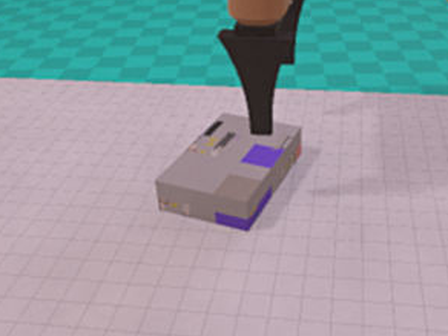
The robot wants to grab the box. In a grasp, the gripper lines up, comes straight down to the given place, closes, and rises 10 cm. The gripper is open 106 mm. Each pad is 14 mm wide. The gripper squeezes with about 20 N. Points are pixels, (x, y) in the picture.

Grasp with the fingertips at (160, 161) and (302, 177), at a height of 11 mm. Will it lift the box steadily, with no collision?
Yes
